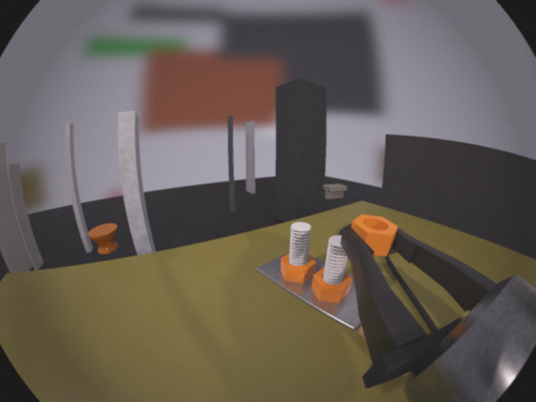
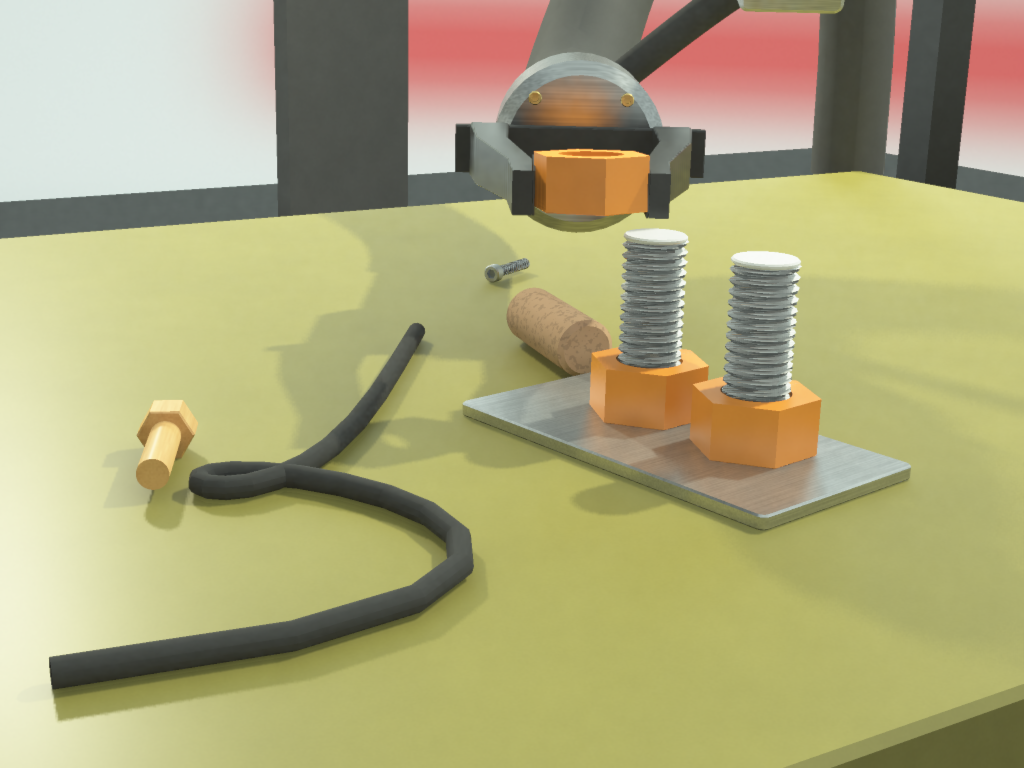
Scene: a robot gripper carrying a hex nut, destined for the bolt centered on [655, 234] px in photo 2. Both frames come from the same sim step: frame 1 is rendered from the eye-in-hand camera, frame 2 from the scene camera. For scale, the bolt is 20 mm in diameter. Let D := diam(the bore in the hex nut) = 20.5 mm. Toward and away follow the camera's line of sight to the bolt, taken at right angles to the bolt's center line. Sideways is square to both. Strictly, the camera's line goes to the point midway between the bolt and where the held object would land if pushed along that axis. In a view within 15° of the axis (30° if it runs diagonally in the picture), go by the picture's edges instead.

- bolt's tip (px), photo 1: [340, 240]
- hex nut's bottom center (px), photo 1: [370, 243]
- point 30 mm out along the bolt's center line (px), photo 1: [345, 205]
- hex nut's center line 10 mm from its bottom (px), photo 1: [373, 232]
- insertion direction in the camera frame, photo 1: [0.00, 0.96, 0.27]
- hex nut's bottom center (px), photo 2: [589, 209]
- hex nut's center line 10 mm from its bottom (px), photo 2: [590, 176]
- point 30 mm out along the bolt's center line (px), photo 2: [661, 133]
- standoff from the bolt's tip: 4 mm
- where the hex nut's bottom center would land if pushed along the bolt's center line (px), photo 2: [589, 222]
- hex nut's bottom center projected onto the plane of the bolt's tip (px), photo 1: [369, 248]
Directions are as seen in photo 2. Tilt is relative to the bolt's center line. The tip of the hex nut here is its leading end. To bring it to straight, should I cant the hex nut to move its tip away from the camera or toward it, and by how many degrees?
Tip away from the camera, 3.1°
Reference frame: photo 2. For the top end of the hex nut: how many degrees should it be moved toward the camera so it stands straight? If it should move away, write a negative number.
+3.1°
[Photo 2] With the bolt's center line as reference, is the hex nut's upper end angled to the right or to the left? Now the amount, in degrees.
1.0° left
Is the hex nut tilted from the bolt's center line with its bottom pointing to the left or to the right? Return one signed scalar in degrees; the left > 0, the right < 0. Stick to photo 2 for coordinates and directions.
-1.0
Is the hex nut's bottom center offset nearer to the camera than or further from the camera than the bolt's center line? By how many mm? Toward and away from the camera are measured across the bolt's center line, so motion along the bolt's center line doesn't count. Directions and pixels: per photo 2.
16 mm further
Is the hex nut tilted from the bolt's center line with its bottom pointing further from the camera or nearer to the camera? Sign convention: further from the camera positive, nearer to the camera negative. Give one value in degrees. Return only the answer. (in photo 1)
2.4
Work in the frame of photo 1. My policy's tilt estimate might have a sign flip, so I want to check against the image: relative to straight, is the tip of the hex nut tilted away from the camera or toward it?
The tip is tilted away from the camera.
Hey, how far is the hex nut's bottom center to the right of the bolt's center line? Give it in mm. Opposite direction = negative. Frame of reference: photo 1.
25
